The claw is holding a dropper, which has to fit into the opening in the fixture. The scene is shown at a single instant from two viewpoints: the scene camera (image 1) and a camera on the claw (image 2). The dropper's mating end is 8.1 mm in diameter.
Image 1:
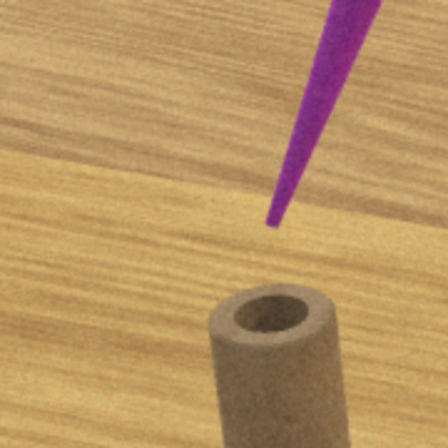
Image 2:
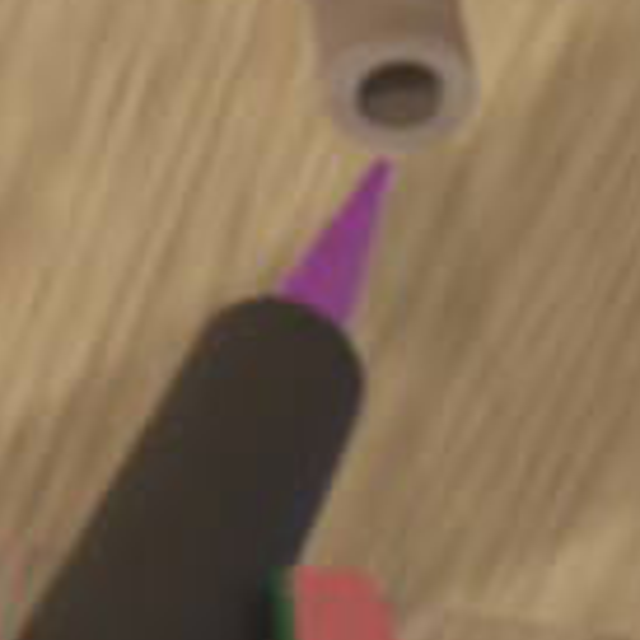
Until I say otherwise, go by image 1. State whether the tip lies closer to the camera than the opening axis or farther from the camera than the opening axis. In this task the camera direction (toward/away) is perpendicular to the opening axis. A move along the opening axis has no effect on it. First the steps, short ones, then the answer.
Image 1: tip at [271, 225], opening at [271, 313]
Image 2: tip at [383, 164], opening at [400, 95]
Let g be the gap along the axis, d the offset away from image 1's camera, and s the offset to the right in image 1
s ≈ 1.2 mm
In image 1 it looks 10.1 mm out along the axis: 0.87 g + 0.5 d = 10.1
In image 2 it looks -2.7 mm across the axis (right is positive): -0.99 d - 0.13 s = -2.7
Solving: g = 10.1 mm, d = 2.6 mm
Answer: Farther
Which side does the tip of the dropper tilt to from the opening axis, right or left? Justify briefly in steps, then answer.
Tip at [271, 225]
20 mm back along its center line: [331, 67]
If it were straight, that would be at [253, 69]
The difference has a component of 78.0 px right
At about 8.96 px/mm, that's 78.0 / 8.96 = 8.7 mm
Its rear end leans asin(8.7 / 20) = 26° that way, so its tip points left
Answer: Left
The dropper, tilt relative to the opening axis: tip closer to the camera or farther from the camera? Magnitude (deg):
9° closer
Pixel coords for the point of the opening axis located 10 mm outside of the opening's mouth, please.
[262, 238]
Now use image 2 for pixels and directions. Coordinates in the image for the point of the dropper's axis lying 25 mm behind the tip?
[335, 260]
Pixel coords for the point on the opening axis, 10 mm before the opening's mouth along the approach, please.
[413, 165]
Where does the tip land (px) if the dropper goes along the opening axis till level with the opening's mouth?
[371, 93]
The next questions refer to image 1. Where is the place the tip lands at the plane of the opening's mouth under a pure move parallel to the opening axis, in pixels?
[280, 301]
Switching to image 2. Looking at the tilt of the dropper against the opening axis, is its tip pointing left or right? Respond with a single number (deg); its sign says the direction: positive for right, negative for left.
12
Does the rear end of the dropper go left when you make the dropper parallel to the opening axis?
No
